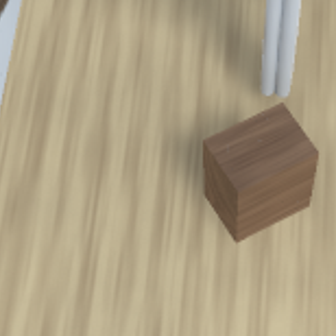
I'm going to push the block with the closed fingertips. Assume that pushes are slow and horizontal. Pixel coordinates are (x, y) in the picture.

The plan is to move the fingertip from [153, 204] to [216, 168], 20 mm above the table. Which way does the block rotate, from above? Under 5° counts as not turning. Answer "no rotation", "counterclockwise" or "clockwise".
clockwise
